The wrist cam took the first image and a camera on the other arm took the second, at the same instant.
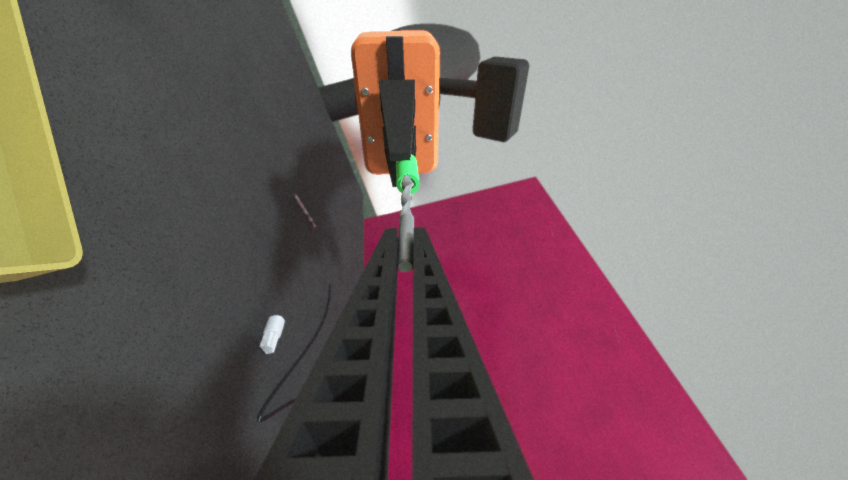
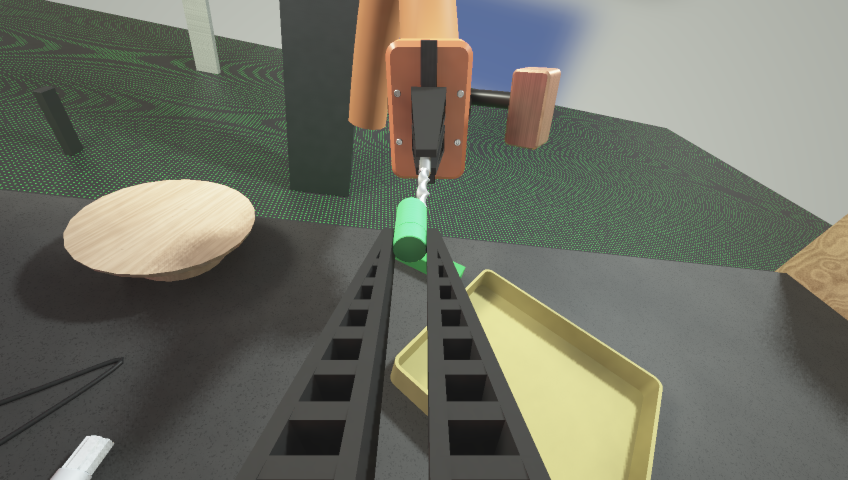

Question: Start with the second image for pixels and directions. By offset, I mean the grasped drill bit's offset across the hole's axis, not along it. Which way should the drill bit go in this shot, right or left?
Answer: It should go left.
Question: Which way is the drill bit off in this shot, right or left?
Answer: It's off to the right.
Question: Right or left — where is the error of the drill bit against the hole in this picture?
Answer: Right
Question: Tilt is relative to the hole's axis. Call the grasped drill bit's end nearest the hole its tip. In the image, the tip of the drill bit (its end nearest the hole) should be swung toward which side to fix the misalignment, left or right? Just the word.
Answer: right
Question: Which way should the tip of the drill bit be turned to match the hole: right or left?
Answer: Right
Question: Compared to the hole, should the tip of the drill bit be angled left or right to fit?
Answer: Right.
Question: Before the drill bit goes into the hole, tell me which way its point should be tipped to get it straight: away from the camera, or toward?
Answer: Away
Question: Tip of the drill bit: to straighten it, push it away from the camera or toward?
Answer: Away
